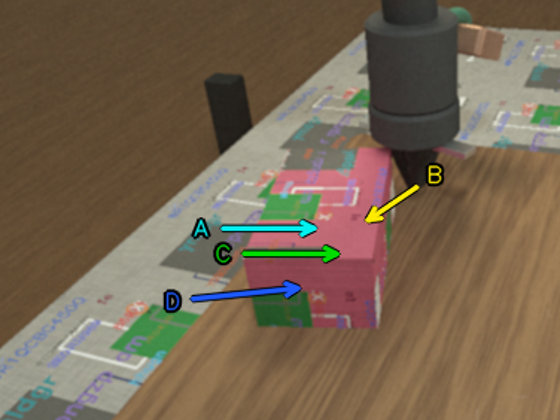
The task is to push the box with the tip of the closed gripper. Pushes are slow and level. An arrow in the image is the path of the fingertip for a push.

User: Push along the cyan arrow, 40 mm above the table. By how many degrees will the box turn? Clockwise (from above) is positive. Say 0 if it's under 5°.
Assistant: -16
